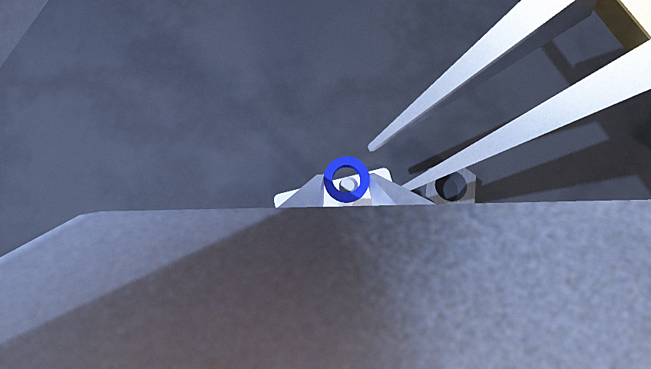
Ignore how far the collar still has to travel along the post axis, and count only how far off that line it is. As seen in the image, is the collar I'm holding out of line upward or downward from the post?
upward
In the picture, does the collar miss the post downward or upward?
It misses upward in the picture.
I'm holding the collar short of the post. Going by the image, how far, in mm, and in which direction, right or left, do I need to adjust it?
0.9 mm, right
